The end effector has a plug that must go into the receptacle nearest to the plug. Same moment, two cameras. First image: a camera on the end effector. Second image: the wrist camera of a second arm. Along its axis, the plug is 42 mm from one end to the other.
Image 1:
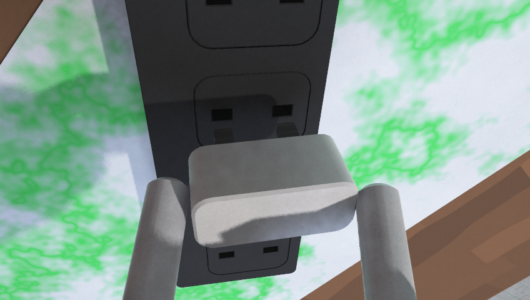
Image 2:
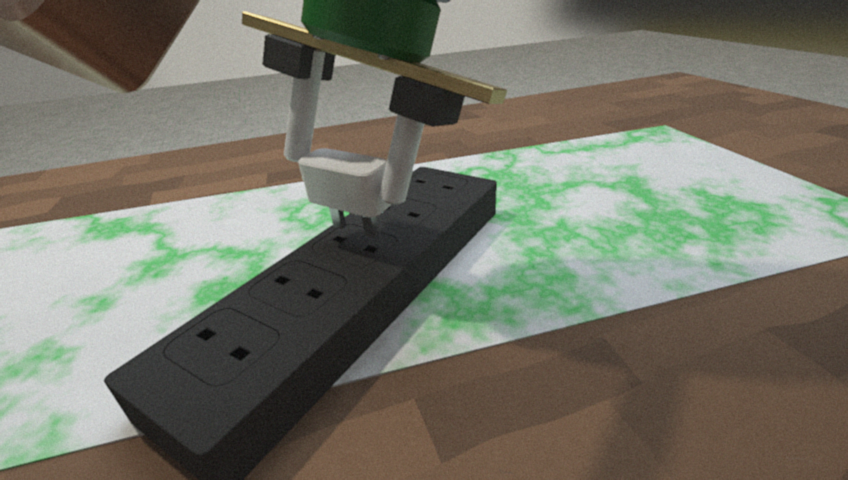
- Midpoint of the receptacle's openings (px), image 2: (354, 243)
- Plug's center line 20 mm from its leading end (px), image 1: (264, 166)
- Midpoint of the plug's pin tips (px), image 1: (254, 129)
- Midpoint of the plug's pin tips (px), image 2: (355, 231)
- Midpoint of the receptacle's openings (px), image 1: (252, 113)

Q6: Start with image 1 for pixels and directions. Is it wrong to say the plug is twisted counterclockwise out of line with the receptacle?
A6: No

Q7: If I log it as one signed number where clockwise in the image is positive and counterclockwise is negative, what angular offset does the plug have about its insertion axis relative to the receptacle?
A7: -1.6°
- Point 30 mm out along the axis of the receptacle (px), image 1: (267, 170)

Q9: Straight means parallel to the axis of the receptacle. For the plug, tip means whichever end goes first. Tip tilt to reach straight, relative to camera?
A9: 2.2° toward the camera.
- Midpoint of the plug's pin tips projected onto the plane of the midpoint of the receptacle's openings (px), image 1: (251, 117)
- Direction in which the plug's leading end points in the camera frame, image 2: [0.07, 0.83, 0.55]

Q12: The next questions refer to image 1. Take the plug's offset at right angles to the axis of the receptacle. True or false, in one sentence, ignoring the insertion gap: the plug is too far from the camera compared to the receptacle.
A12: True, it is too far from the camera.

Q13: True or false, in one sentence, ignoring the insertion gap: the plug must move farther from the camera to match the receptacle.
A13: False, it must not move farther from the camera.

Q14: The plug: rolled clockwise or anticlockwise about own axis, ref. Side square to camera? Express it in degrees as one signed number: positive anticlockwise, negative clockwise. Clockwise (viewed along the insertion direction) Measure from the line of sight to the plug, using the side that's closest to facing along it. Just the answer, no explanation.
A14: -11.5
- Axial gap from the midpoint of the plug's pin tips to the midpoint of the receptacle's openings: 7.2 mm
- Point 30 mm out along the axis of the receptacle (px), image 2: (346, 194)

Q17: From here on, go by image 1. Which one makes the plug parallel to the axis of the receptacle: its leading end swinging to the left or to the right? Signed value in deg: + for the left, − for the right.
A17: -0.7
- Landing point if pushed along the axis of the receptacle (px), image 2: (357, 242)

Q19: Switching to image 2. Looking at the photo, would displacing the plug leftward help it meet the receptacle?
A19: Yes

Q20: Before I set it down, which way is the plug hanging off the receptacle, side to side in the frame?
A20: Right
